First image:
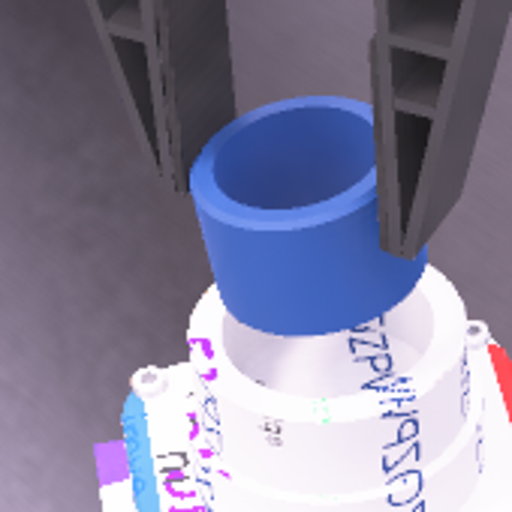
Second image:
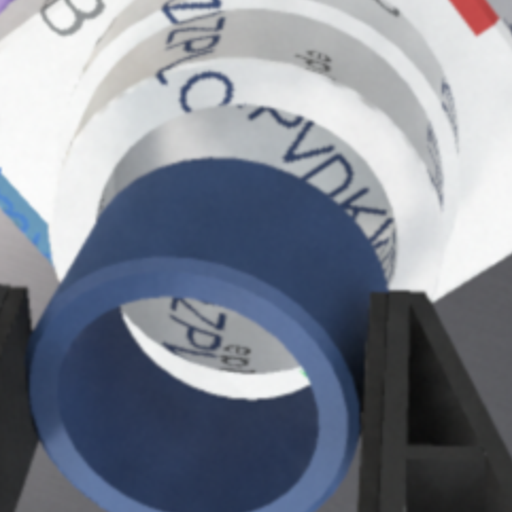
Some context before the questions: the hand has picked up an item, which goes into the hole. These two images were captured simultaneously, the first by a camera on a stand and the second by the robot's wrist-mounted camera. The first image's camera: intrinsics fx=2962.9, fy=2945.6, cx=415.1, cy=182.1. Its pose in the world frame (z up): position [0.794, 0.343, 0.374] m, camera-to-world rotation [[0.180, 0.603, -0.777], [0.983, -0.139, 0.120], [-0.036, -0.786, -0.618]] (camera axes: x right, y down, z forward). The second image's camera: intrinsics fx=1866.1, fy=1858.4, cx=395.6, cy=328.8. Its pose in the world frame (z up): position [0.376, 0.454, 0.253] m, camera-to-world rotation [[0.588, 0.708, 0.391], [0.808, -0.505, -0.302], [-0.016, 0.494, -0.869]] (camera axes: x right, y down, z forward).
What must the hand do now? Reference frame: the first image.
Swing the item's back end 7 deg right, pivoting on its leading end. Then guide it straight in.
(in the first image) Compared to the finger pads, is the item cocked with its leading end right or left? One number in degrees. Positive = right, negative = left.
7
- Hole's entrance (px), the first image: [327, 326]
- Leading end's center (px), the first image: [322, 267]
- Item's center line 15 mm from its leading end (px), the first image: [304, 191]
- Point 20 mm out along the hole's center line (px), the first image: [320, 228]
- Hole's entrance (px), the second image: [246, 244]
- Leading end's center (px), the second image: [235, 297]
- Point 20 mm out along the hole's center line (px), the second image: [229, 333]
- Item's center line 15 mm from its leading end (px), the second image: [203, 374]
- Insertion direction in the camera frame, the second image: [0.02, -0.49, 0.87]
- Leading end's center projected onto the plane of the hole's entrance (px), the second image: [245, 245]
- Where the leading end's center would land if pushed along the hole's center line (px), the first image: [326, 326]
